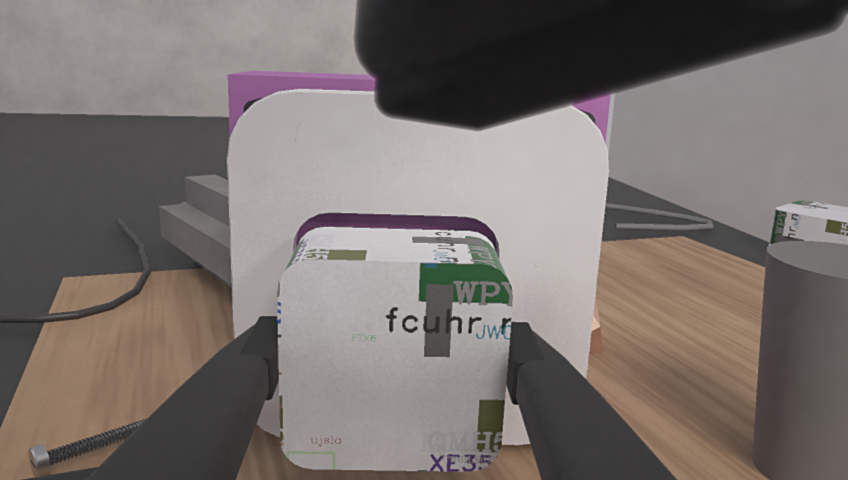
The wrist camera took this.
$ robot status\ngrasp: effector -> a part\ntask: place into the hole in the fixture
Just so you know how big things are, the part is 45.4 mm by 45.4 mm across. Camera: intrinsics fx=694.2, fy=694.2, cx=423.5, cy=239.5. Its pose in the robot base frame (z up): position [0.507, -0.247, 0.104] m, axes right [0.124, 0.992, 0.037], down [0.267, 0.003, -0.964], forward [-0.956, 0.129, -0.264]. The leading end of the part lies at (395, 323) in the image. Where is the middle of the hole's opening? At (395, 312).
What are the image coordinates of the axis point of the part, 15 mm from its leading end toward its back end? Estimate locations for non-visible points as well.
(394, 350)
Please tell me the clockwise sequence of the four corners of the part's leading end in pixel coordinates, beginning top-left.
(295, 226), (498, 231), (486, 412), (298, 409)
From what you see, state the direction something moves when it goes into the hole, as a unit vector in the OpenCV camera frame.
[-0.03, -0.27, 0.96]
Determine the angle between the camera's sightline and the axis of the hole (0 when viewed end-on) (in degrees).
21
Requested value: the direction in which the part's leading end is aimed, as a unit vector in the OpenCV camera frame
[-0.03, -0.27, 0.96]
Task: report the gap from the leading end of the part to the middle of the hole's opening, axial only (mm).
13
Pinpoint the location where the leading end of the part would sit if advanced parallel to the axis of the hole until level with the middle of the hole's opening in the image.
(395, 303)
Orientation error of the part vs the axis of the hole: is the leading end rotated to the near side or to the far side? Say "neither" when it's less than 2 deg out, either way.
neither
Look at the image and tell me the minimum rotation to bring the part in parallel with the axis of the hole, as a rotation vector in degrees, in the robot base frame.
[0, 0, 0]
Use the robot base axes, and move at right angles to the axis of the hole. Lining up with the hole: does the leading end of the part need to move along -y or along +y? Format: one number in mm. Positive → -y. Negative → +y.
0
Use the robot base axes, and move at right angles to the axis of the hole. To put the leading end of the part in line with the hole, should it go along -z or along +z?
-z
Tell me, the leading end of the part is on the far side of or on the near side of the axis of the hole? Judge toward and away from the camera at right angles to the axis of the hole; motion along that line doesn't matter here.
near side
